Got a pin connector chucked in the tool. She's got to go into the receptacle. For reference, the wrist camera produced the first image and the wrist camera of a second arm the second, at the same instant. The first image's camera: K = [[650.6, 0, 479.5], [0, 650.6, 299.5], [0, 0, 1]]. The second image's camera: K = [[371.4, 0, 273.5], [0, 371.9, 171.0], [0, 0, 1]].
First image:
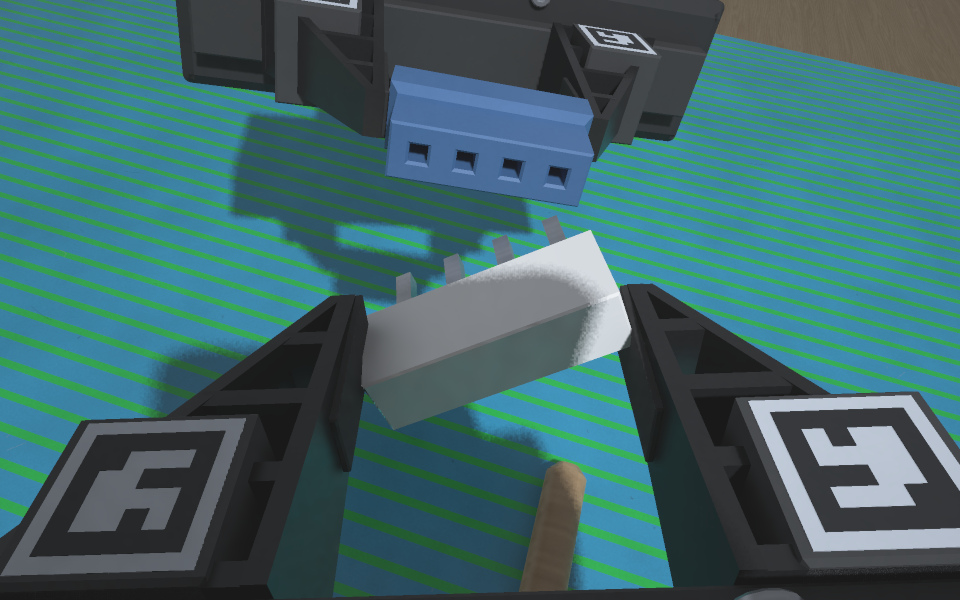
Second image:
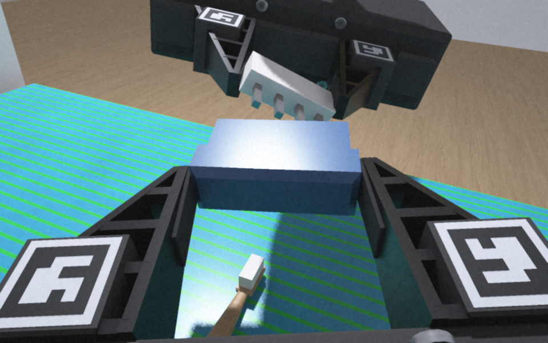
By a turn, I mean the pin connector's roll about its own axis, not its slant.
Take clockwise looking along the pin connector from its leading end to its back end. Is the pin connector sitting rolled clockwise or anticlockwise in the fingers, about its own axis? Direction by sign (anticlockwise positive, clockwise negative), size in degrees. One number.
-19
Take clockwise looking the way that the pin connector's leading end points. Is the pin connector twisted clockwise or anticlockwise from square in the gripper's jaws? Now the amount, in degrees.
anticlockwise, 19°
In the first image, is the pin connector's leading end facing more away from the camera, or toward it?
away
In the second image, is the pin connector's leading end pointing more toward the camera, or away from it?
toward
